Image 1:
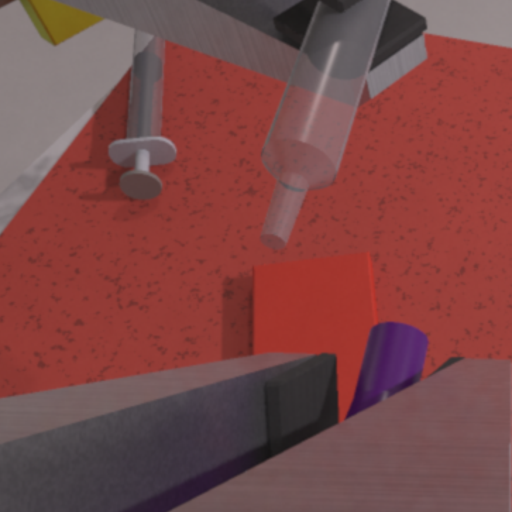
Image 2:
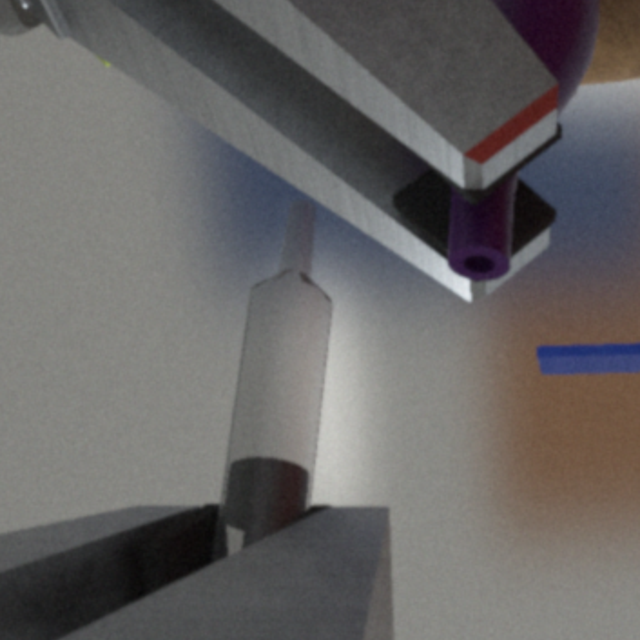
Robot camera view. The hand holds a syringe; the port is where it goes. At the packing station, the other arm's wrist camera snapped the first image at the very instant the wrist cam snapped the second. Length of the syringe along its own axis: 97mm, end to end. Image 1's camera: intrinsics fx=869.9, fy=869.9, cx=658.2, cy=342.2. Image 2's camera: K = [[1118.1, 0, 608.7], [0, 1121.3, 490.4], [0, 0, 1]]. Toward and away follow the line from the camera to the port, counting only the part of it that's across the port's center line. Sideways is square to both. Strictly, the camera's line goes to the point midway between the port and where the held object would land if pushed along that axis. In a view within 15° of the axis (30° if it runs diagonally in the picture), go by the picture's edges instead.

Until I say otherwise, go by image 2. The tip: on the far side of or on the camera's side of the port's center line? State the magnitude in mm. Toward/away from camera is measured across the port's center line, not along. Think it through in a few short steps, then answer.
Image 2: tip at (303, 207), port at (479, 264)
Image 1: tip at (272, 241), port at (399, 338)
Let g be the gap along the axis, d the offset away from image 2's camera, and s the offset to the right in image 2
s ≈ -22.5 mm
In image 2 it looks -5.1 mm out along the axis: 0.84 g + 0.54 d + 0.05 s = -5.1
In image 1 it looks -17.3 mm across the axis (right is positive): 0.89 d + 0.46 s = -17.3
Solving: g = 0.3 mm, d = -7.8 mm
Answer: 7.8 mm to the camera's side

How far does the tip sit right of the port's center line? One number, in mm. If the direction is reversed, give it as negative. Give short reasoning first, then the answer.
Tip at (303, 207), port at (479, 264)
Gap along the axis ≈ 0.2 mm
Pushed straight in, it lands at (303, 206)
Its miss has a component of 179.9 px left
Scale that way ≈ 7.99 px/mm
Offset = 179.9 / 7.99 = 22.5 mm
Answer: -22.5
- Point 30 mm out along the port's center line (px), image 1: (433, 185)
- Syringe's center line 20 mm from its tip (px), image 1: (311, 128)
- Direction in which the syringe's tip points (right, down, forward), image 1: [-0.03, 0.84, -0.54]
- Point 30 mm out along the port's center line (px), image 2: (467, 473)
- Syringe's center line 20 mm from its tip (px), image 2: (285, 352)
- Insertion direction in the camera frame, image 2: [0.01, -0.93, 0.36]
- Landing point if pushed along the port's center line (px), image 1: (272, 242)
